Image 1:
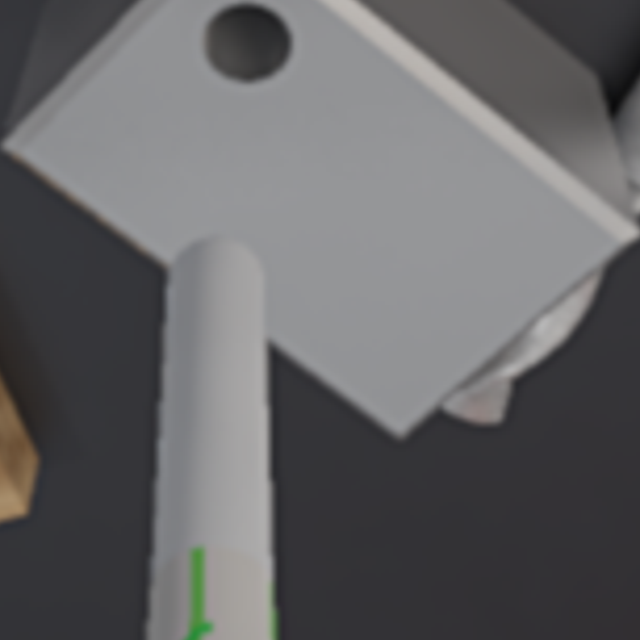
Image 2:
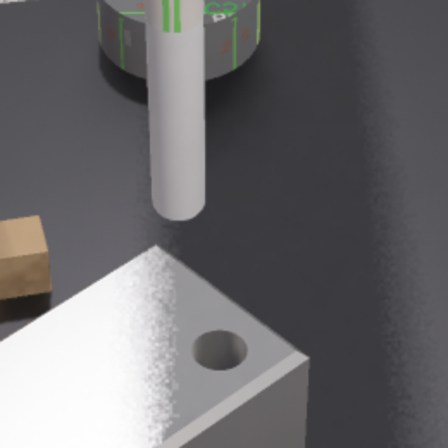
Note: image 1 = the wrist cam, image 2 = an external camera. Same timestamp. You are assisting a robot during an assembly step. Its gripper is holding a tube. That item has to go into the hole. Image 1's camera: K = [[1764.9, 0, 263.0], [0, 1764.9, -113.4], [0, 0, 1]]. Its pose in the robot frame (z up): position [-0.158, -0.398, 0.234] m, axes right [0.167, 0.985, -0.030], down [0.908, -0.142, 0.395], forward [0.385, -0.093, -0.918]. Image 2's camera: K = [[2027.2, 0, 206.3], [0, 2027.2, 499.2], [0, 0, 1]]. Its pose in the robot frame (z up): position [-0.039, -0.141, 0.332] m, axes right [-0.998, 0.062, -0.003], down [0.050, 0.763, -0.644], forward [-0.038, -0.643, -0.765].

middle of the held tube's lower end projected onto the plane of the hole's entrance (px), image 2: (181, 340)
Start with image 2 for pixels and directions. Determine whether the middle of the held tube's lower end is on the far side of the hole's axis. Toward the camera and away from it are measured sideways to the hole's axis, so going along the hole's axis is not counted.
yes
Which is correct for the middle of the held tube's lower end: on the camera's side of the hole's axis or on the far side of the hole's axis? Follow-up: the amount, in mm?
far side, 2.8 mm
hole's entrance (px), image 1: (247, 43)
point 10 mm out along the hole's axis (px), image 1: (244, 83)
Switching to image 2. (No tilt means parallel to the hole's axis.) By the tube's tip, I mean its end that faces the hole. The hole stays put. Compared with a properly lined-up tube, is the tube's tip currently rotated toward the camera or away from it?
The tip is rotated 2.7° away from the camera.
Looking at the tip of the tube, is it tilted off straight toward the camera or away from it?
Away
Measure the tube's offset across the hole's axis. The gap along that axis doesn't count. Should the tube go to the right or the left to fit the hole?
It should go to the right.
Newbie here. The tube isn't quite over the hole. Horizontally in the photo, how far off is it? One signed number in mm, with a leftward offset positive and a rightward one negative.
+7.6 mm
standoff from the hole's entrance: 36.1 mm
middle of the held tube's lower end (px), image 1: (216, 272)
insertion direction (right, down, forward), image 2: [0.00, 0.64, 0.77]
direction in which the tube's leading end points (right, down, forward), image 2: [0.01, 0.61, 0.79]
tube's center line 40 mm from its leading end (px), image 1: (212, 553)
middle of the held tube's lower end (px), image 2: (178, 203)
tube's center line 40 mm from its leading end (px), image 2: (174, 34)
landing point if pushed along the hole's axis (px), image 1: (232, 99)
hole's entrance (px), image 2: (219, 350)
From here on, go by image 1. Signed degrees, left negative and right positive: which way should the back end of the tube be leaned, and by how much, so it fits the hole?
-2.7°
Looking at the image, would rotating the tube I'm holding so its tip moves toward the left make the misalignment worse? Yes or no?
Yes
